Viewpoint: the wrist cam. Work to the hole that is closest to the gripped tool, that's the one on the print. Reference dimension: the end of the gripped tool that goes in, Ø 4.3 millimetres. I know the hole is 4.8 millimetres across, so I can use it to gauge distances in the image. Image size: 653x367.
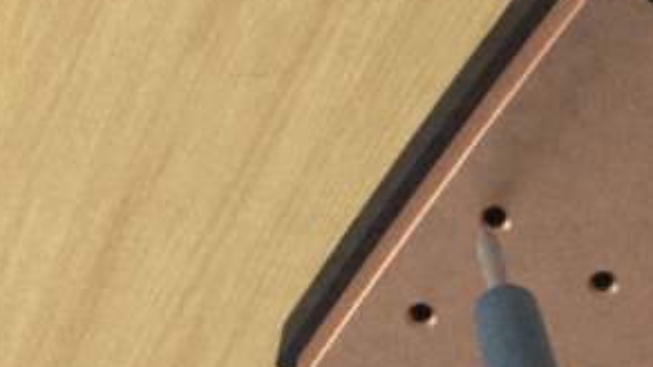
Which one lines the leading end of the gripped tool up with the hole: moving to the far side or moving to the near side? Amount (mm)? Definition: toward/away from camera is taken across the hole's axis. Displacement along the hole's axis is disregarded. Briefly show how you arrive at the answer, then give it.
Leading end at [484, 228], hole at [495, 220]
Gap along the axis ≈ 1.8 mm
Pushed straight in, it lands at [484, 223]
Its miss has a component of 3.2 px to the far side
Scale that way ≈ 4.4 px/mm
Offset = 3.2 / 4.4 = 0.7 mm
=> Near side, 0.7 mm
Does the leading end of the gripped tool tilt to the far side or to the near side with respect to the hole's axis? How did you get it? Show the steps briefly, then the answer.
If it were straight, the gripped tool would be seen about 29° from end-on
It's seen about 26° from end-on
Its back end leans 29 - 26 = 3° to the near side, so its leading end points to the far side
=> Far side
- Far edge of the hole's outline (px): [495, 230]
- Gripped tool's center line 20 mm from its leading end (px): [496, 275]
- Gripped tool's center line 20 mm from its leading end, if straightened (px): [486, 280]
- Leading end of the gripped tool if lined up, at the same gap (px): [495, 224]
